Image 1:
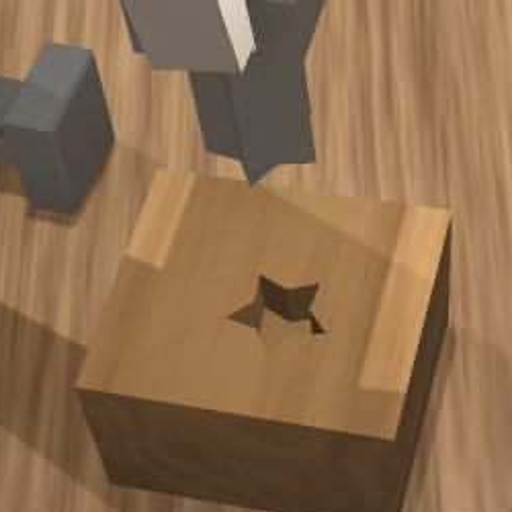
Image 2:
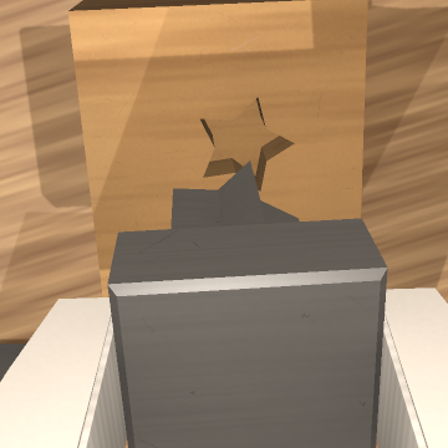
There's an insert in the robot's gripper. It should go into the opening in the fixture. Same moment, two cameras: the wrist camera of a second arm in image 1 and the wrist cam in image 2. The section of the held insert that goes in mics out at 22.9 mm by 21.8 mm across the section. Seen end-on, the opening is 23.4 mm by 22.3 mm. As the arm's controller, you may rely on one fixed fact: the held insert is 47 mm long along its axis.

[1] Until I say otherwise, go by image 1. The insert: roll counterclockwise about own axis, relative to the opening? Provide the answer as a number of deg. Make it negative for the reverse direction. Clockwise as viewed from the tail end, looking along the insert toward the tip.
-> 0.0
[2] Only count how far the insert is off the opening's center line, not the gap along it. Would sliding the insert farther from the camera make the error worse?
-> Yes
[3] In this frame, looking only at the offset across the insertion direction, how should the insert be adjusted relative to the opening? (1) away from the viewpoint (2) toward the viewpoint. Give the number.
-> 2
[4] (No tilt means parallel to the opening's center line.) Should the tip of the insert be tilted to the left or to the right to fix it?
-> The tip should be tilted to the left.
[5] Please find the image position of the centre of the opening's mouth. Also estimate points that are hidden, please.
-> (279, 312)
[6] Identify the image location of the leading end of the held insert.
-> (265, 143)
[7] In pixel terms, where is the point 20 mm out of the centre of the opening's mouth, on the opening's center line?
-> (271, 251)
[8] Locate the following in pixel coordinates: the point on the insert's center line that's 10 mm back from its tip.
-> (258, 103)
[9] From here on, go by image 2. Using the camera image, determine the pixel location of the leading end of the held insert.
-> (230, 222)
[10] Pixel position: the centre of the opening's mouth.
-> (243, 146)
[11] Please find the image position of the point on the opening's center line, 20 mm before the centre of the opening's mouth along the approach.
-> (251, 173)
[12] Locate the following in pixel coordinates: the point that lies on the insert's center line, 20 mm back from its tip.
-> (238, 278)
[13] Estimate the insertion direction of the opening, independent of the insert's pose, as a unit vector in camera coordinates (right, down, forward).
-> [-0.08, -0.37, 0.93]
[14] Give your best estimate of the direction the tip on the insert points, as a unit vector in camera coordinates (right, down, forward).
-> [-0.06, -0.42, 0.91]
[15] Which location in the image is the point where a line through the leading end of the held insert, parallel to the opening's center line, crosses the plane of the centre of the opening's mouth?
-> (217, 149)
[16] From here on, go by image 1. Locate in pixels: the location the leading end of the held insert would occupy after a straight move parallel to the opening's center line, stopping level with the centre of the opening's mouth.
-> (284, 291)
